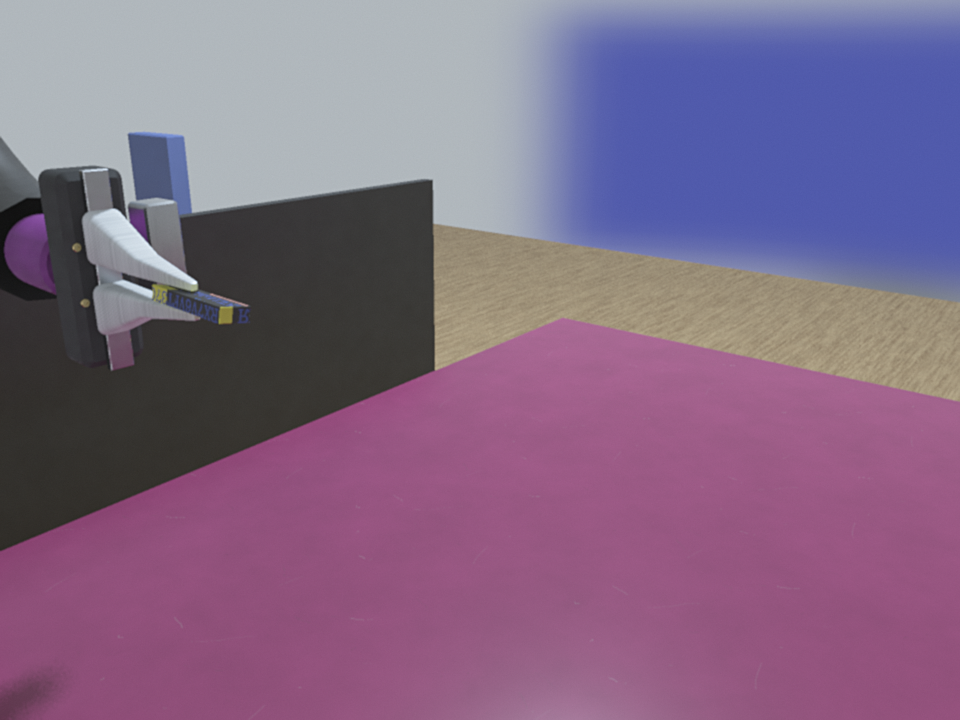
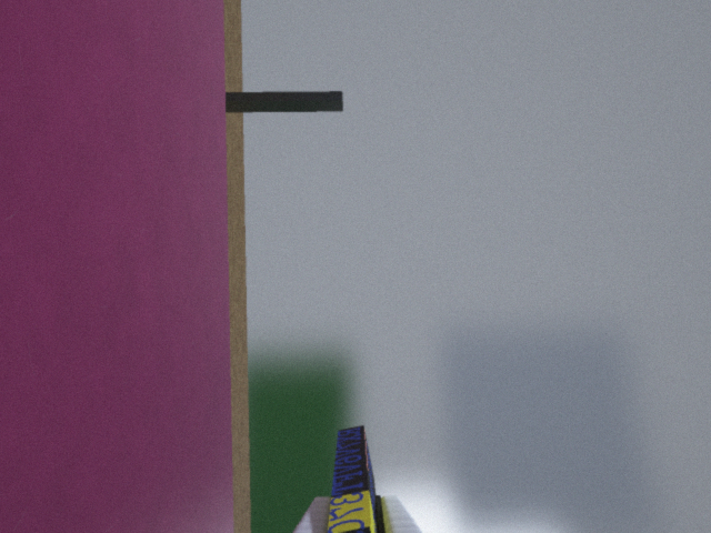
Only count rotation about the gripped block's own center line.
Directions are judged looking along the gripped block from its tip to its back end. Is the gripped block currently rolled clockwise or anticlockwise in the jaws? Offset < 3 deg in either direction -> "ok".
clockwise
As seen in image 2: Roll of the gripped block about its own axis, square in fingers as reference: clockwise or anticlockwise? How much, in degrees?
10 deg anticlockwise
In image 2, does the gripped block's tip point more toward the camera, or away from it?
away
